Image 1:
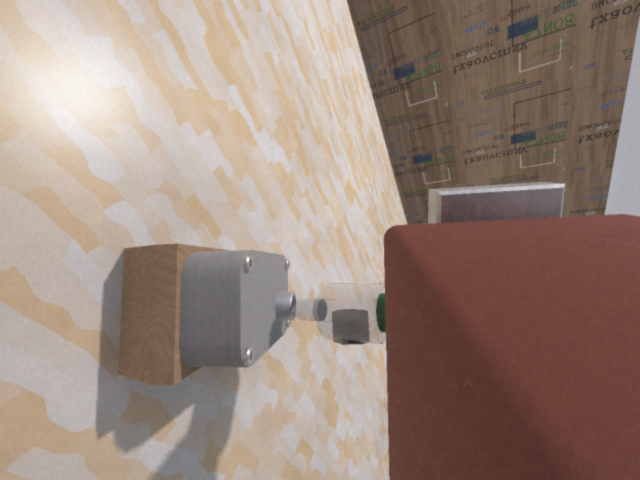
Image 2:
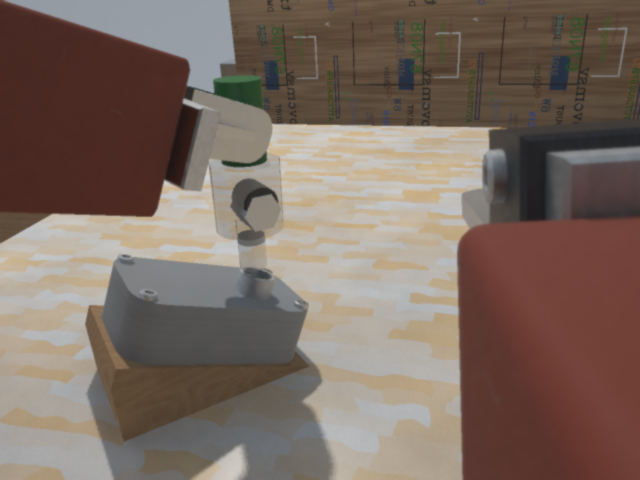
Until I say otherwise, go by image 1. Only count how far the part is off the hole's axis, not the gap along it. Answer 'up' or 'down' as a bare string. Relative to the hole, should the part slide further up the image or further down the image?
up

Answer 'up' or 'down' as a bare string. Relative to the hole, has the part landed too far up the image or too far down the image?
down

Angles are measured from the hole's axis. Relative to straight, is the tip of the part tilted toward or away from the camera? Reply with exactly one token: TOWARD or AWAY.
AWAY

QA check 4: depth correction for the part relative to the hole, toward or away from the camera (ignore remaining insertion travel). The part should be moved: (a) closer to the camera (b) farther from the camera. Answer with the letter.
b

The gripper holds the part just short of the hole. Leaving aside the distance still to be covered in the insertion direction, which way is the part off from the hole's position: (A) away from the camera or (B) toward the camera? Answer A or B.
B

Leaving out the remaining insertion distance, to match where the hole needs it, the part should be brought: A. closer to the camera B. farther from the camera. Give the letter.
B

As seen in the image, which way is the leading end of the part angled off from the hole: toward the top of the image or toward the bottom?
top

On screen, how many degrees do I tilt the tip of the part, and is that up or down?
2.3°, down

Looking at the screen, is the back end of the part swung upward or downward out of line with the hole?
downward
